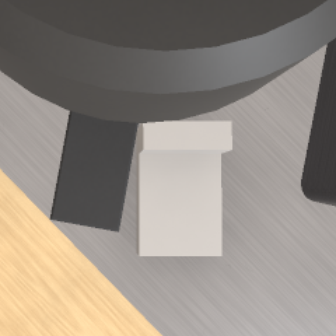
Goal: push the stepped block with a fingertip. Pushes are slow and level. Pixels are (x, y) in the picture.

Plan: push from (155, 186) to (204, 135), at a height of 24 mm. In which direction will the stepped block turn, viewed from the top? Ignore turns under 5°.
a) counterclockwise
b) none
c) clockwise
c
